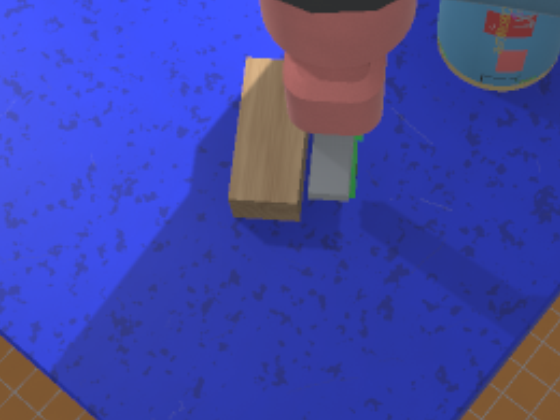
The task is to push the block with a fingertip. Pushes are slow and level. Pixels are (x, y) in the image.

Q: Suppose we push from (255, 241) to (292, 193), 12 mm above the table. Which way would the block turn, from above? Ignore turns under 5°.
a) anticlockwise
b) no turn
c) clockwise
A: a
